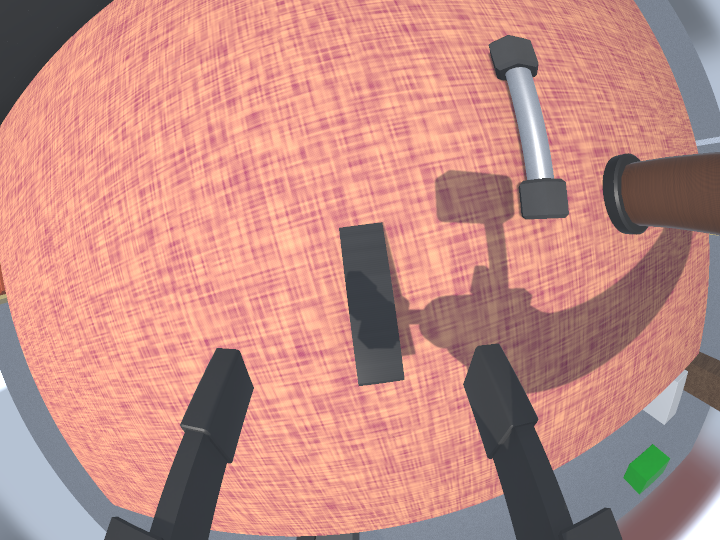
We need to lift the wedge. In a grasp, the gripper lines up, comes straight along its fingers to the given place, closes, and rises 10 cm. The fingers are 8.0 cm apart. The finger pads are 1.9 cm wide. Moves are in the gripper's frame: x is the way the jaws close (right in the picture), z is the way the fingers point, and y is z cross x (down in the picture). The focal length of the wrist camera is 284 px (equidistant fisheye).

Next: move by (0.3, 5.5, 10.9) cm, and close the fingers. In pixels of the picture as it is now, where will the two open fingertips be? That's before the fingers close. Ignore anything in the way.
(309, 313) and (412, 311)

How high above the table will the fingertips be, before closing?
1.0 cm

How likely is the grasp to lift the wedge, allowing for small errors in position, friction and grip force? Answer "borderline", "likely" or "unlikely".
likely
